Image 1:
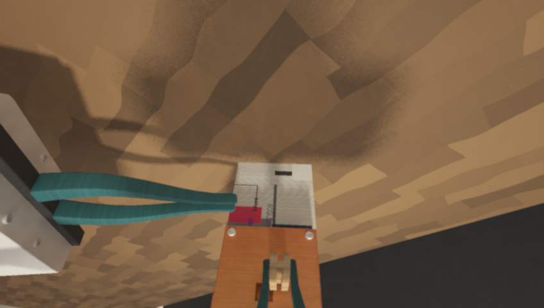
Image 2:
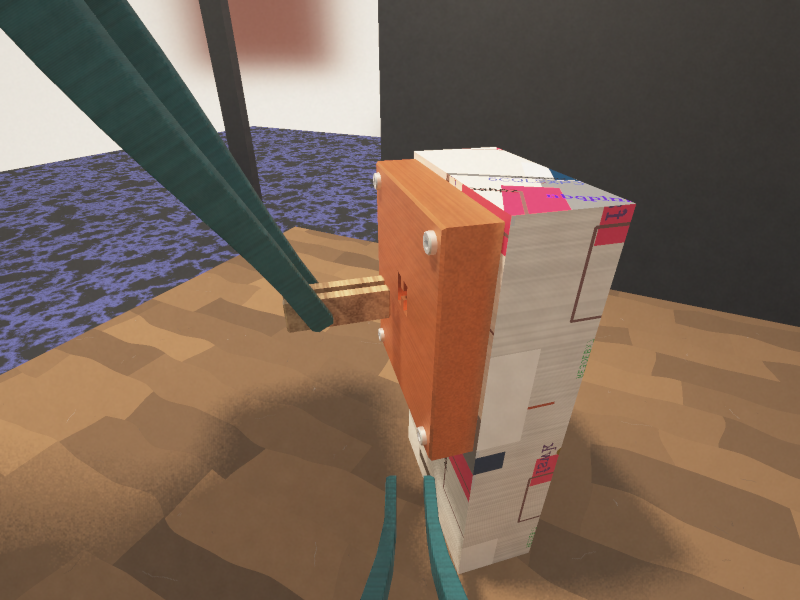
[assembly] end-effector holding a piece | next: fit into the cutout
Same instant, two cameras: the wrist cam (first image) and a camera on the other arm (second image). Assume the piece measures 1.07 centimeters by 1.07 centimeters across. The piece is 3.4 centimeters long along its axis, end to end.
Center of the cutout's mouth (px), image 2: (402, 293)
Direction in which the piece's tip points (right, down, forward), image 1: [0.00, 0.66, 0.75]
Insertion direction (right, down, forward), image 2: [0.96, -0.13, 0.23]
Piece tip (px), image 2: (386, 296)

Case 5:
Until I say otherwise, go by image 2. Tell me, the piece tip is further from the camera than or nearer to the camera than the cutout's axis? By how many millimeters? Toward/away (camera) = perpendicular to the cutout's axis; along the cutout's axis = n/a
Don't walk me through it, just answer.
Further, 10 mm

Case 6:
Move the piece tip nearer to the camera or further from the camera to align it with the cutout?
Nearer
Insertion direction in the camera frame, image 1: [0.00, 0.66, 0.75]
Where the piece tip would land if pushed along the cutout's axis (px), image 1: (279, 282)
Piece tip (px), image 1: (279, 280)
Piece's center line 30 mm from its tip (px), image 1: (279, 265)
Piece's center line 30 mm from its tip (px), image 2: (296, 308)
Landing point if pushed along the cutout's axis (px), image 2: (395, 295)
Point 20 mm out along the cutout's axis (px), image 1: (263, 282)
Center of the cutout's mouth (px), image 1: (264, 291)
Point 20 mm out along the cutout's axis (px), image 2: (339, 302)

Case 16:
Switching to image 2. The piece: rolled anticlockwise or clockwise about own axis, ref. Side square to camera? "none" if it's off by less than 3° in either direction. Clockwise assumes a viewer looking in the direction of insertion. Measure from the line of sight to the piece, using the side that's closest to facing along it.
Clockwise

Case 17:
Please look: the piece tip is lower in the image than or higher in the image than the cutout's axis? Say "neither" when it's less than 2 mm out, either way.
neither

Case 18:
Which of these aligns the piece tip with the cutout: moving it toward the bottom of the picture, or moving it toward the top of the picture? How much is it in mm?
0 mm
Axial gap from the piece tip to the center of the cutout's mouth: 3 mm

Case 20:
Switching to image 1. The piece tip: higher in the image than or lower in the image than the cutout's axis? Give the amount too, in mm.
Higher, 5 mm

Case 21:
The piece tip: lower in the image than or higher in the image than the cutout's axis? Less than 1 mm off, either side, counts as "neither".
Higher
